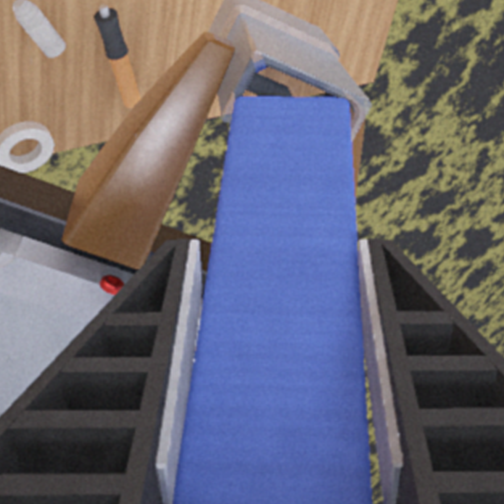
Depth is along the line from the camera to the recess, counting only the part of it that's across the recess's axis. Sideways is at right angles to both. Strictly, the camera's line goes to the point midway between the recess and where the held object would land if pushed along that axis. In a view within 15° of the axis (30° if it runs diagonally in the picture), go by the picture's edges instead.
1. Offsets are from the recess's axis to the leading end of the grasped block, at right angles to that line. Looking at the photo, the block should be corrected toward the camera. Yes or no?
No

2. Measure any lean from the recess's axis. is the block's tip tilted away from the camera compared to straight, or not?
no

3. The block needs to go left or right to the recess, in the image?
Right

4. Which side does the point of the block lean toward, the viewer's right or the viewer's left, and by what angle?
The viewer's right, 17°

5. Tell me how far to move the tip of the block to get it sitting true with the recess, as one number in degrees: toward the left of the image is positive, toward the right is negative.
17°

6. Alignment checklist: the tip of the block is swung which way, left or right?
right

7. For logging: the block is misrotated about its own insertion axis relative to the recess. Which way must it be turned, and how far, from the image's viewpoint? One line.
clockwise 29 degrees

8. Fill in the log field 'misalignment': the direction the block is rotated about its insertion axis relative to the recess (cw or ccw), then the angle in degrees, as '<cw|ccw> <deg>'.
ccw 29
